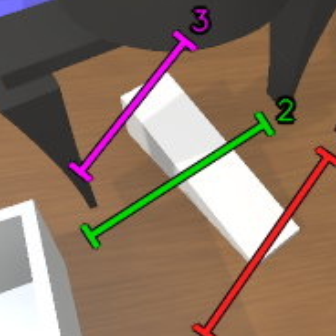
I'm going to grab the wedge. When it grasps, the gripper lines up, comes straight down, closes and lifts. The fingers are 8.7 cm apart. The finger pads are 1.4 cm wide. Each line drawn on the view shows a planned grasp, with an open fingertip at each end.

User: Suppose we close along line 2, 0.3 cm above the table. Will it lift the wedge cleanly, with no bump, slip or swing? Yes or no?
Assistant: Yes
